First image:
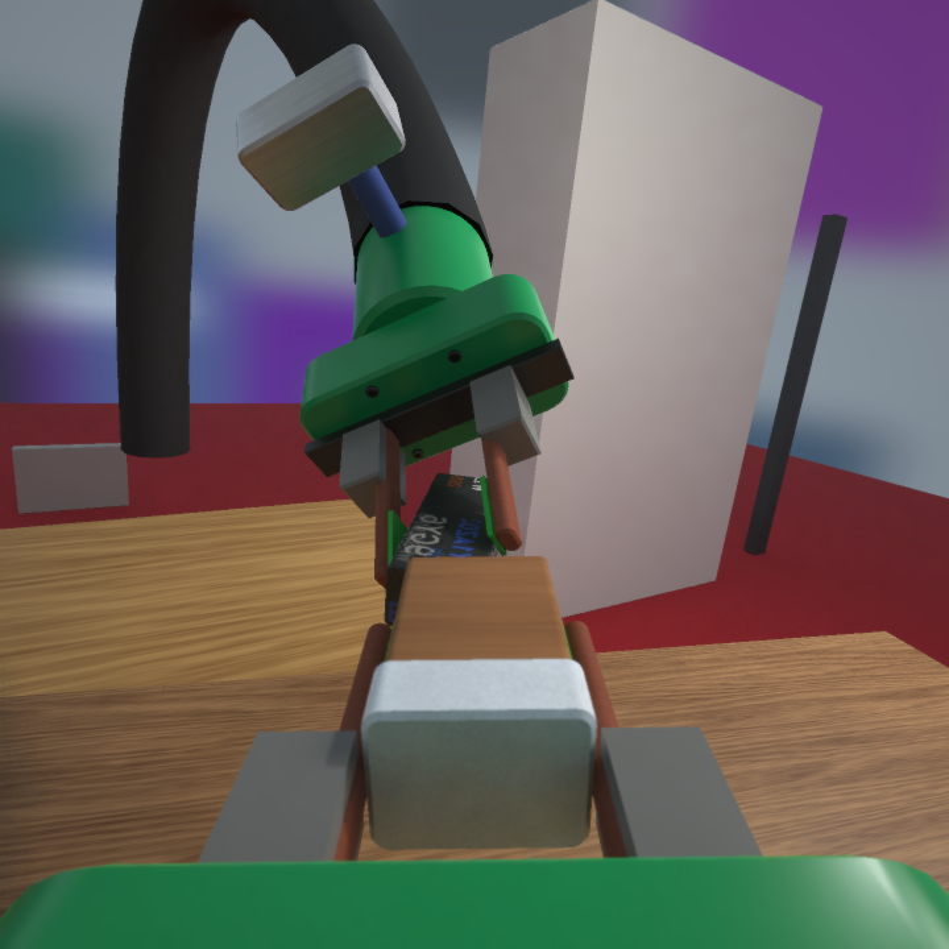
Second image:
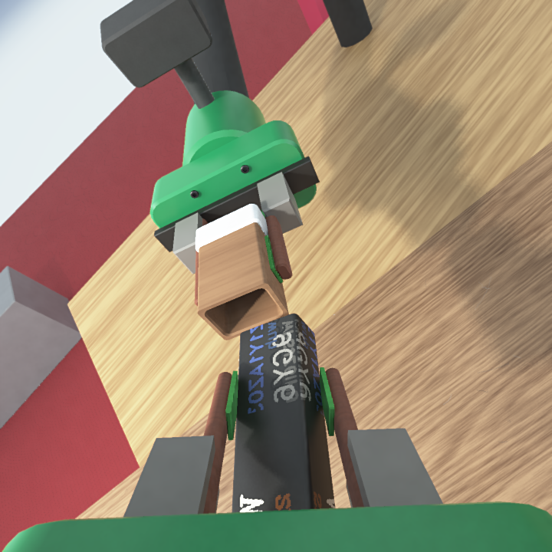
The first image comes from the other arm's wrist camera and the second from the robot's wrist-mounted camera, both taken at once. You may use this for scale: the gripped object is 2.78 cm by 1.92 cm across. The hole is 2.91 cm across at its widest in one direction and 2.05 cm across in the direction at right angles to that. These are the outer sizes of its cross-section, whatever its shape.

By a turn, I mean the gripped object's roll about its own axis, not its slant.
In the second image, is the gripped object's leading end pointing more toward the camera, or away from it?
Away
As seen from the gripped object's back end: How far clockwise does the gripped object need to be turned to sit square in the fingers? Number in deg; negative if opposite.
+29
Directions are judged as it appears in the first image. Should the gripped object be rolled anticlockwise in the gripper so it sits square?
Yes
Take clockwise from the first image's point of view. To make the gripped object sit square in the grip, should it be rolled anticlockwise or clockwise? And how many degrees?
29° anticlockwise
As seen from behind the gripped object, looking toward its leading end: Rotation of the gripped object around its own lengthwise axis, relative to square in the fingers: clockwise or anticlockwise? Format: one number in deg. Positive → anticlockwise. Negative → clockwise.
+29
